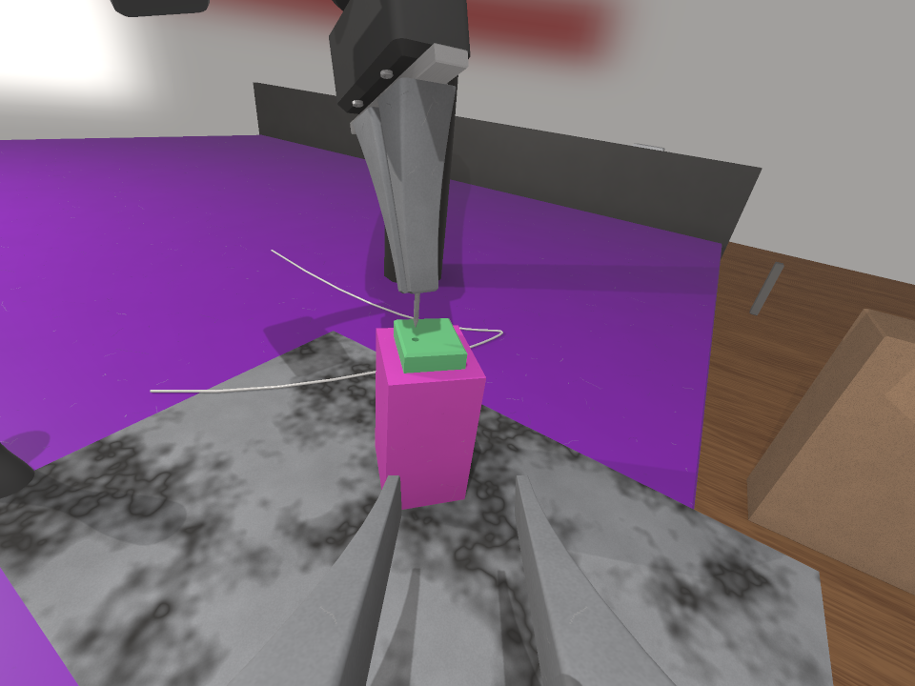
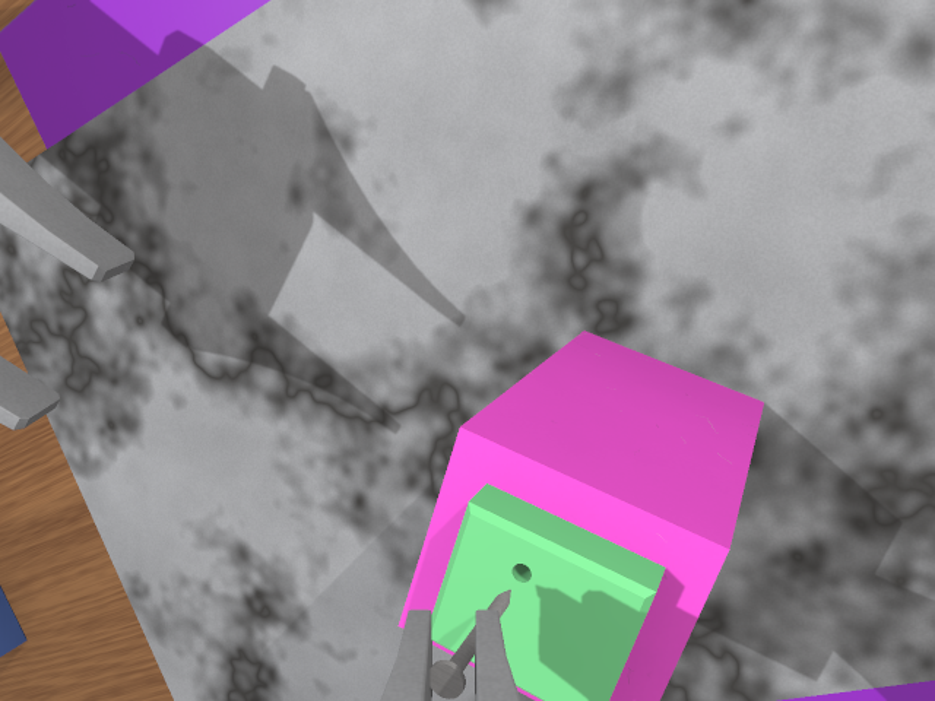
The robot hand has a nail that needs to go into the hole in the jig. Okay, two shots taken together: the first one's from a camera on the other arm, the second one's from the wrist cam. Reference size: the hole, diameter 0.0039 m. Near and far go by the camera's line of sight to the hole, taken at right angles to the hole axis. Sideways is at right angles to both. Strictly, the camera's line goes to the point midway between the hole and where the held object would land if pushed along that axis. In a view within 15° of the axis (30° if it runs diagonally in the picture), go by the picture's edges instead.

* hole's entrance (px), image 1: (415, 339)
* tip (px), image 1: (415, 327)
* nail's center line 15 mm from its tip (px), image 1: (416, 301)
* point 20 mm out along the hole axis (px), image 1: (417, 305)
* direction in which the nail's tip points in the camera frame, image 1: [-0.11, 0.85, 0.52]
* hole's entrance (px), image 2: (521, 573)
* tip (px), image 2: (510, 590)
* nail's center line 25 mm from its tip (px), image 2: (455, 667)
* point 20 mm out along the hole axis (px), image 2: (483, 627)
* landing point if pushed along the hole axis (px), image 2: (523, 571)
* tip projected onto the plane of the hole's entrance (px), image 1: (414, 339)
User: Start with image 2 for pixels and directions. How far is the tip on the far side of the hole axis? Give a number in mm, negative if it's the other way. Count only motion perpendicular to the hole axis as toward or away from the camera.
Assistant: -0.5
